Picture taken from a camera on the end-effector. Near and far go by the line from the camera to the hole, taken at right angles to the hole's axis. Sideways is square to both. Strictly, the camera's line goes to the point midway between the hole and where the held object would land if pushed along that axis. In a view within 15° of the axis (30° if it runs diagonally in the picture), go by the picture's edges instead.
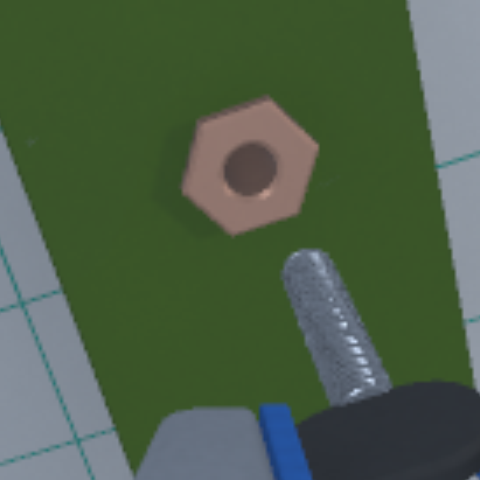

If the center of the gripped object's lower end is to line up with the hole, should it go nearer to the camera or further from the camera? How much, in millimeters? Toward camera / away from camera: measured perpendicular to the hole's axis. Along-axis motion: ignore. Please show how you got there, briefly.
Tip at x=307, y=271, hole at x=251, y=171
Gap along the axis ≈ 15.5 mm
Pushed straight in, it lands at x=274, y=200
Its miss has a component of 36.4 px further from the camera
Scale that way ≈ 10.84 px/mm
Offset = 36.4 / 10.84 = 3.4 mm
=> 3.4 mm nearer
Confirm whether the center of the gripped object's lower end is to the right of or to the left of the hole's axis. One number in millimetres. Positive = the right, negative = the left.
+0.8
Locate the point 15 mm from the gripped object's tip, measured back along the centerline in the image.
x=347, y=362
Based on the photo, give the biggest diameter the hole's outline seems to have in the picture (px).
55
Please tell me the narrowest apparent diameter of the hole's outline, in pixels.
50
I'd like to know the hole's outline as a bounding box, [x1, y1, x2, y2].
[224, 145, 277, 197]
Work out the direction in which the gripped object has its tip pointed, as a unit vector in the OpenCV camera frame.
[0.00, -0.55, 0.84]
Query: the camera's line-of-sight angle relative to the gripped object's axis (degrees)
26
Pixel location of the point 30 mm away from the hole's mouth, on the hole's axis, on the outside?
x=318, y=323
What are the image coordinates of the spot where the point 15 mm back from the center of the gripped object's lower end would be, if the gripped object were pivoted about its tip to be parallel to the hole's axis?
x=349, y=362
